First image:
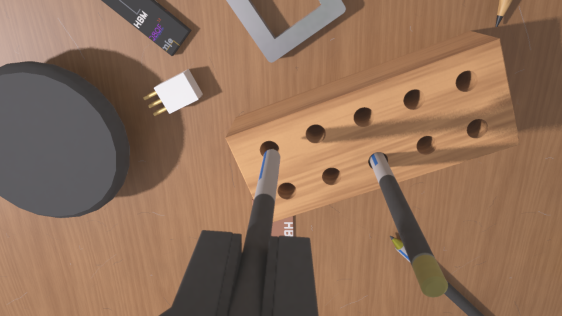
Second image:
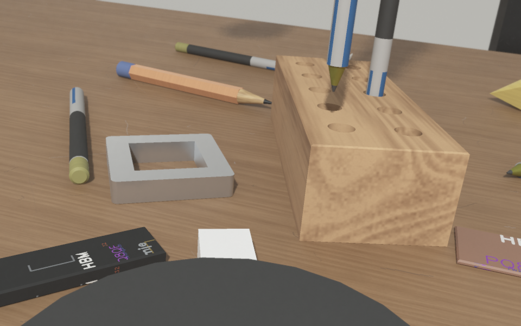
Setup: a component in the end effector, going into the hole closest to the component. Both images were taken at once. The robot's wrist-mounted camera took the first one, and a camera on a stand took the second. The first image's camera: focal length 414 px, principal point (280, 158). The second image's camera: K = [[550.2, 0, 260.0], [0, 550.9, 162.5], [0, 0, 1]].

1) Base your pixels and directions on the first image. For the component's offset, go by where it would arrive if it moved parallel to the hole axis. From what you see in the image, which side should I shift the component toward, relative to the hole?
The left
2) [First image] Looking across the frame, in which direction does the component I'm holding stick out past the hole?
To the right.
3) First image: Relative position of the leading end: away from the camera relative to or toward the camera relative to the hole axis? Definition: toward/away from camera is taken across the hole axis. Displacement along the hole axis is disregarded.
toward
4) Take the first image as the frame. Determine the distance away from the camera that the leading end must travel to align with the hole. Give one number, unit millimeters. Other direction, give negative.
5.4
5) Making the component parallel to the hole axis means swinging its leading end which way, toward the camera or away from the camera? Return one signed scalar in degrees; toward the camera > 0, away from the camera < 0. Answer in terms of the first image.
0
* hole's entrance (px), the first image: (269, 150)
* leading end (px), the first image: (273, 149)
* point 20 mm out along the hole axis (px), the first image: (266, 165)
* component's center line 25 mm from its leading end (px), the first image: (269, 170)
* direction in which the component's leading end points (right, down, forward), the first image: [0.04, -0.38, 0.92]
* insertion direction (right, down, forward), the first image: [0.04, -0.38, 0.92]
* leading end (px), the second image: (333, 91)
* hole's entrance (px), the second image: (341, 127)
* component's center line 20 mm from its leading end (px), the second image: (341, 35)
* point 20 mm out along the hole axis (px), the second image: (349, 73)
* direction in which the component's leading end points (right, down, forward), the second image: [-0.08, 0.92, 0.39]
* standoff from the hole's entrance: 12.0 mm
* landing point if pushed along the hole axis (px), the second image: (329, 123)
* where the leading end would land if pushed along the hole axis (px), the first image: (274, 140)
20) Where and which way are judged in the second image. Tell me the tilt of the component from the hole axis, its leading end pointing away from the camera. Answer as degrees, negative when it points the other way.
0
